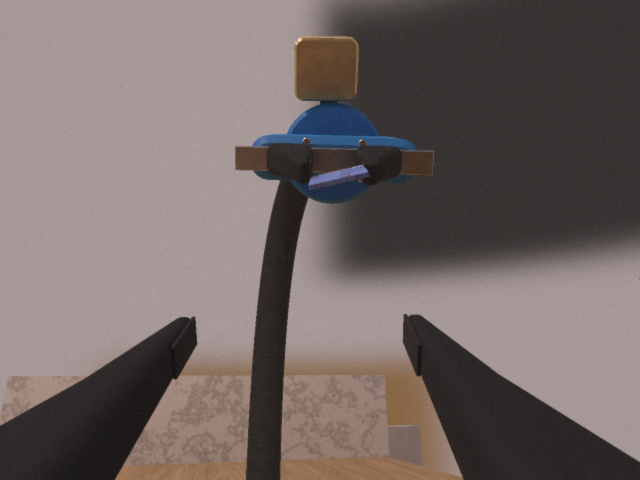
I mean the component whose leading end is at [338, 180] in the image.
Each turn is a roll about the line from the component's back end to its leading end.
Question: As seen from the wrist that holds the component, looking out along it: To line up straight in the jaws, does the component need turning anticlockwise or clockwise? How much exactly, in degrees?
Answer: anticlockwise, 14 degrees
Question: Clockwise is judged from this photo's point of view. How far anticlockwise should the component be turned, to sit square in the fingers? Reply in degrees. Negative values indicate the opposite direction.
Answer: -14
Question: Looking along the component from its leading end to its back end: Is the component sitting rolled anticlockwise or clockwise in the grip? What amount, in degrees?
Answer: anticlockwise, 14 degrees
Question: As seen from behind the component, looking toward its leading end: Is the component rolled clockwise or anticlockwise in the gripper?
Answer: clockwise
